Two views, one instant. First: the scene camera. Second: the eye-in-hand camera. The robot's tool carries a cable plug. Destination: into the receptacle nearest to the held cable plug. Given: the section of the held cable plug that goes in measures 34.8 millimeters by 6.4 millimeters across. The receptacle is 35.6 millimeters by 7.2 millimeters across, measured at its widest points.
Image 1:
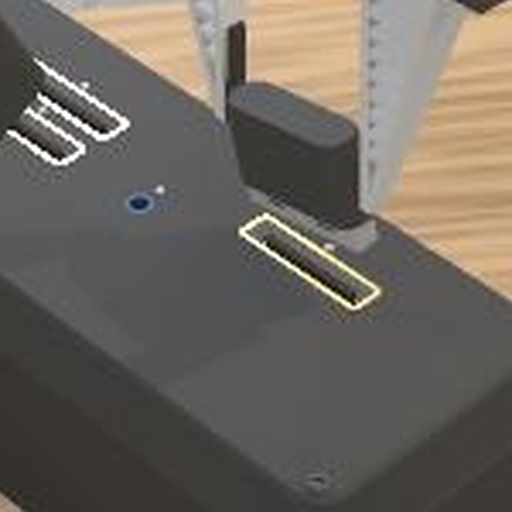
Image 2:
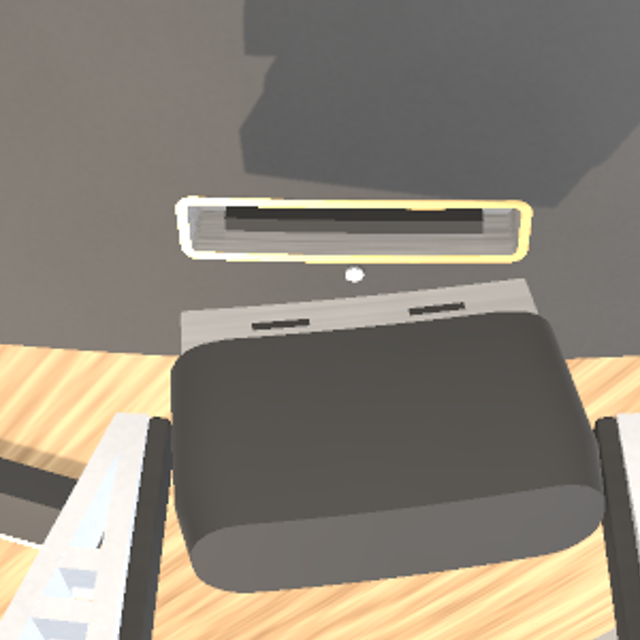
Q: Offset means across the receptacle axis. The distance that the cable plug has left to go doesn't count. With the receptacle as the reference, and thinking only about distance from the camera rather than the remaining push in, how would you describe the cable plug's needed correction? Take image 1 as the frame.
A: Closer to the camera

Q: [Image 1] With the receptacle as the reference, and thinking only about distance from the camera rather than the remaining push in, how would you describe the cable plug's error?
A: Further from the camera than the target

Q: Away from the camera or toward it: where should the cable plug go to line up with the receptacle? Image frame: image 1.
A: Toward it

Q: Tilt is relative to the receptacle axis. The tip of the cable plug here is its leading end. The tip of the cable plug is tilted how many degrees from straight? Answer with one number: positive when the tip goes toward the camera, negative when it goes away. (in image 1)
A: +4°

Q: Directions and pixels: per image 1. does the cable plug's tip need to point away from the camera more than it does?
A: yes

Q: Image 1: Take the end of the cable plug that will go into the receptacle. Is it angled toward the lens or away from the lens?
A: Toward the lens

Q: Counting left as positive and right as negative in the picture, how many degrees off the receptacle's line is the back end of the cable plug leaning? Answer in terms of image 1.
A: 9°

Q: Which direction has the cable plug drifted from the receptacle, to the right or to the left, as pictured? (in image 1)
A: It has drifted to the right.
